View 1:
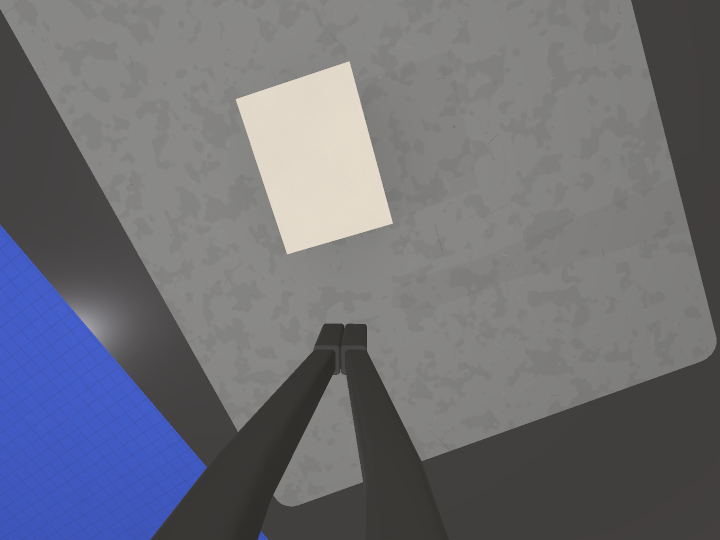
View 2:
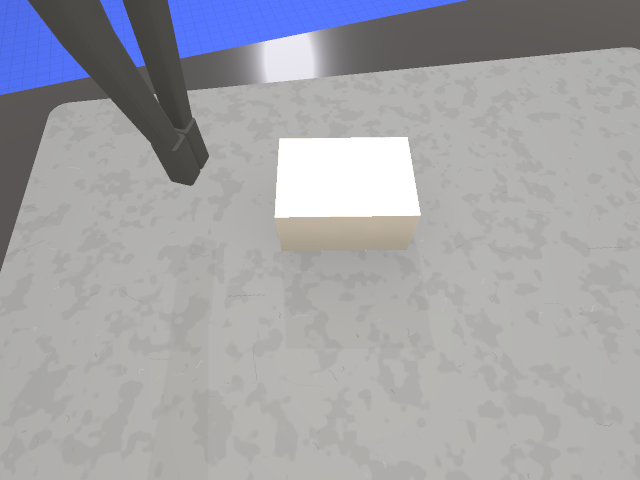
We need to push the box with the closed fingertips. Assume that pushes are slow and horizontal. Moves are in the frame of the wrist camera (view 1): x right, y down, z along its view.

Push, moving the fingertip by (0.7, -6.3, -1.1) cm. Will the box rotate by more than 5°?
Yes.

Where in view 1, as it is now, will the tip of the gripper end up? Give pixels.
(359, 197)

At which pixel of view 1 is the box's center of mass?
(322, 169)

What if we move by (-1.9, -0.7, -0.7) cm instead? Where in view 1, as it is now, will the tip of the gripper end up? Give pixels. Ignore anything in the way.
(302, 324)
